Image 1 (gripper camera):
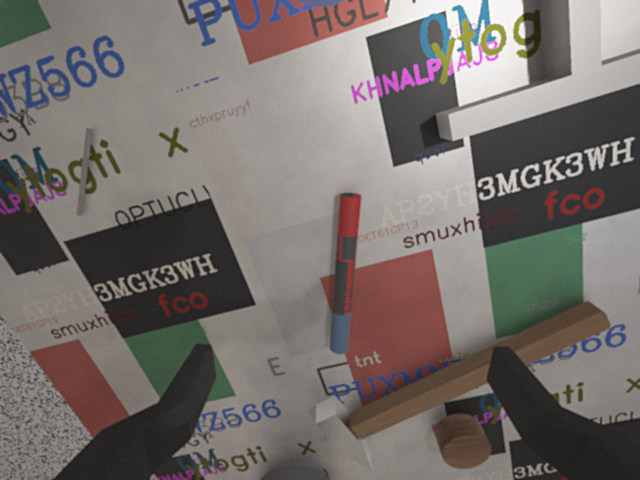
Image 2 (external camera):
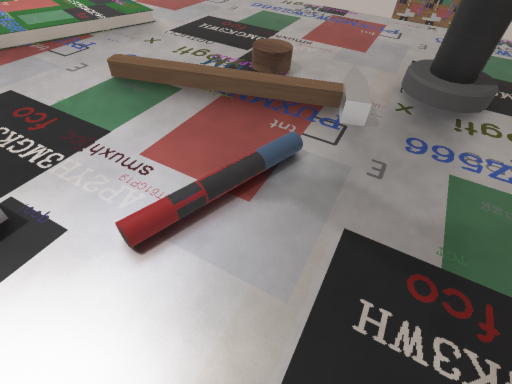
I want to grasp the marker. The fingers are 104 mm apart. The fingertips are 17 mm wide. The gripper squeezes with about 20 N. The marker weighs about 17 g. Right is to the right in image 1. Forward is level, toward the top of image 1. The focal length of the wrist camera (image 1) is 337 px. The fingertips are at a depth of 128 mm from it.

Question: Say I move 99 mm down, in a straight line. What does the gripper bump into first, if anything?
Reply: Nothing

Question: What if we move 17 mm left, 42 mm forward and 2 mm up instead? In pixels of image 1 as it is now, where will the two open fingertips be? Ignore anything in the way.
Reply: (146, 264) and (462, 266)

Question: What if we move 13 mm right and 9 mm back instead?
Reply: (251, 381) and (519, 384)

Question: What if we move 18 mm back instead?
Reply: (219, 397) and (481, 400)
